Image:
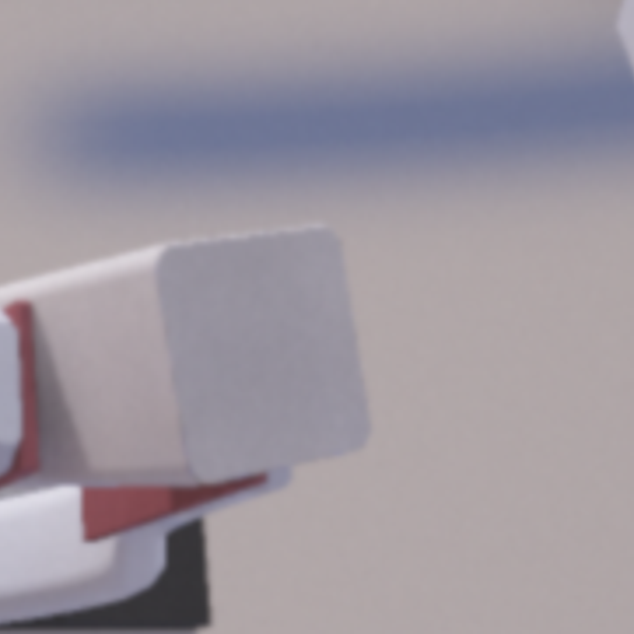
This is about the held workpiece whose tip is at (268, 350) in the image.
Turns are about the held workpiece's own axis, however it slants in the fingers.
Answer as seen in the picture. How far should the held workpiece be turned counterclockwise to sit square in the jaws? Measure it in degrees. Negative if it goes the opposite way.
-13
